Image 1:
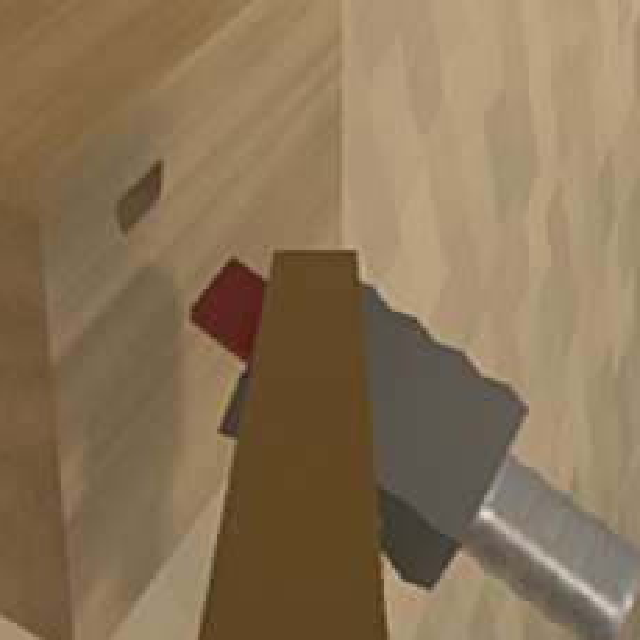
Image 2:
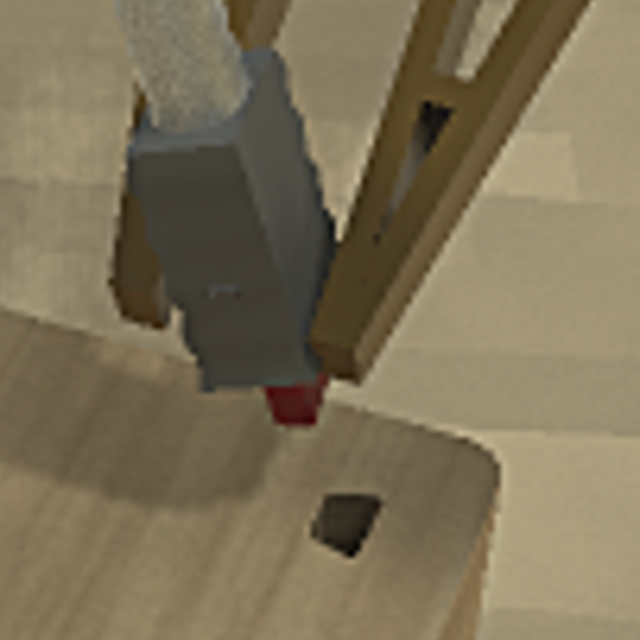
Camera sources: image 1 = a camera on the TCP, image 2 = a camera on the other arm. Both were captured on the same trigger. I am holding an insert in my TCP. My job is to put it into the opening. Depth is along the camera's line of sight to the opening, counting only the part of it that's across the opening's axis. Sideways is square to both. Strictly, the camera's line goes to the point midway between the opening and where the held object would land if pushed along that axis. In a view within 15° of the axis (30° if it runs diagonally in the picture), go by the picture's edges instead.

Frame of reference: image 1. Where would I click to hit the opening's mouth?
(142, 199)
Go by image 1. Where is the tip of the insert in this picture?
(208, 291)
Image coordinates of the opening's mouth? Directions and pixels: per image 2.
(343, 519)
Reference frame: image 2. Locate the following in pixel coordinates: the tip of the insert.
(301, 404)
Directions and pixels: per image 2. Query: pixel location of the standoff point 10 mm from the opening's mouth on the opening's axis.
(354, 427)
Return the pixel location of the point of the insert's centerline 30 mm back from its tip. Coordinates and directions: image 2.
(196, 88)
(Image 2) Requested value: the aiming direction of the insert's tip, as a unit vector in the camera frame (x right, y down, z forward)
[0.27, 0.81, 0.51]
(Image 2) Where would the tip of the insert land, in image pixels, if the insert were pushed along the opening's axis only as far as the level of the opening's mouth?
(293, 485)
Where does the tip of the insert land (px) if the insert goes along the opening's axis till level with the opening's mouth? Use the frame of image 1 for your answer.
(130, 257)
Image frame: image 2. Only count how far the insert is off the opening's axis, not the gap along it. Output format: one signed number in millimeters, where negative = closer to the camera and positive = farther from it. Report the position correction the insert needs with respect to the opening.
-3
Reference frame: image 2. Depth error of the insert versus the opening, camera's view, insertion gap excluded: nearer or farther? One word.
farther
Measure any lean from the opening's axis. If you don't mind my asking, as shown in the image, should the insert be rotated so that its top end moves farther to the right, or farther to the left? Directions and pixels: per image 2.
Its top end should move 20° farther to the right.
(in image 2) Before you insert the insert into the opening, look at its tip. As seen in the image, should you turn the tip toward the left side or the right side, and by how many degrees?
The left side, 20 degrees
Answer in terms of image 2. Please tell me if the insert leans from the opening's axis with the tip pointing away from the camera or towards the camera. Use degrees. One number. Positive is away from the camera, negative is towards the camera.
-4
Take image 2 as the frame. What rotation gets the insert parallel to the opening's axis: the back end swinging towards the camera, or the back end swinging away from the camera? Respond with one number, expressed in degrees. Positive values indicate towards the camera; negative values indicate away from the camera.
4
